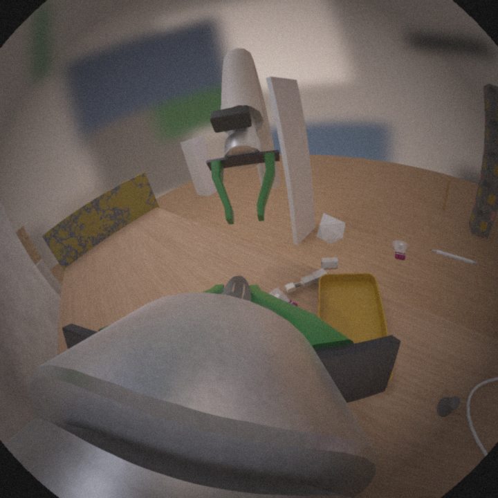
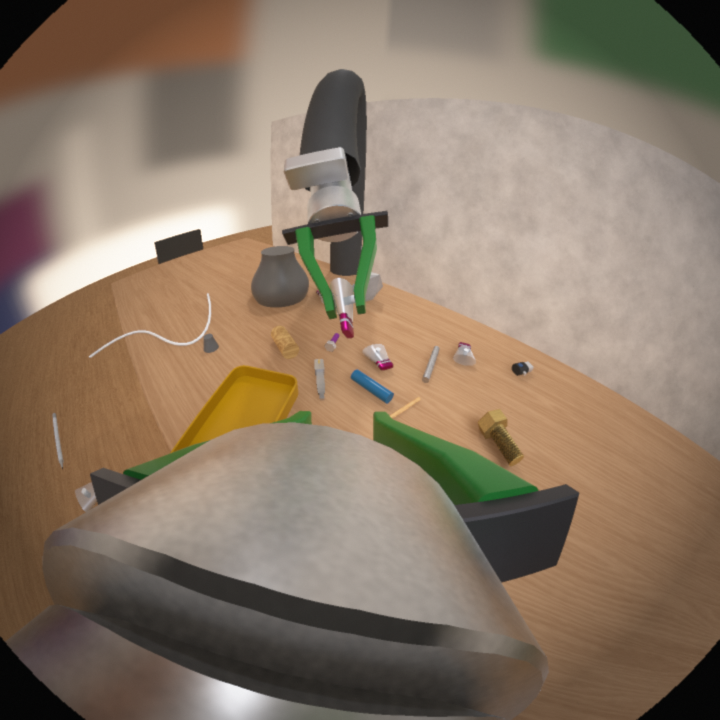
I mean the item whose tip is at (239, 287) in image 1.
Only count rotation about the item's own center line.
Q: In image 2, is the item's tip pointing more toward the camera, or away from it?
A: Toward

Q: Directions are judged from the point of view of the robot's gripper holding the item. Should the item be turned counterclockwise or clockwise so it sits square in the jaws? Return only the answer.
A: Counterclockwise
